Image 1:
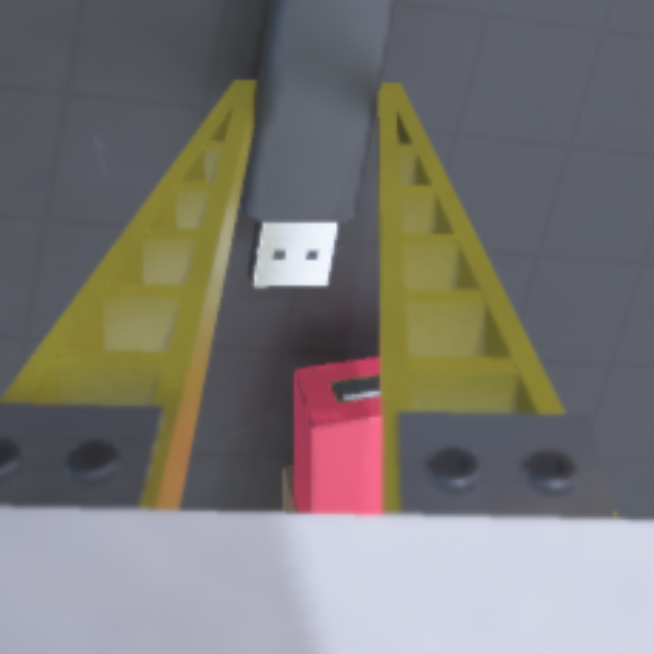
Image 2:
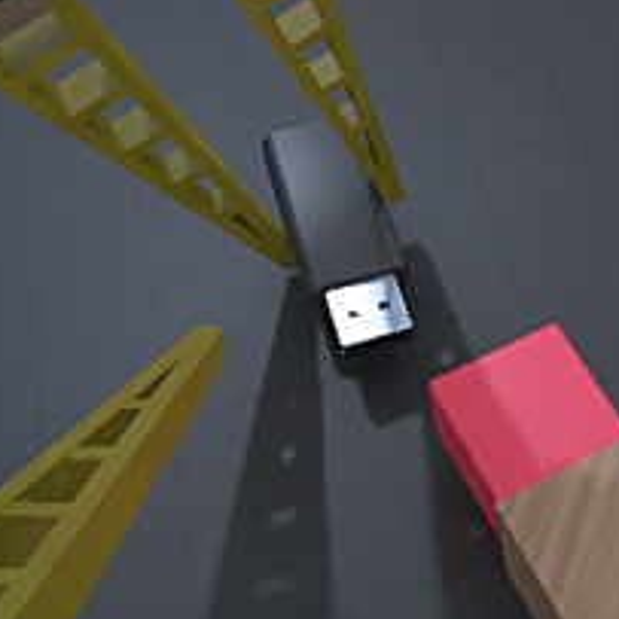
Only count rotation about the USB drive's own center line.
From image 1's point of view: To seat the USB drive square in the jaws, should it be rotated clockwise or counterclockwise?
Clockwise
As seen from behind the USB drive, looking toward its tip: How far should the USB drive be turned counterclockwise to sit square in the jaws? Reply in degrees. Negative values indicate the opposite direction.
-17
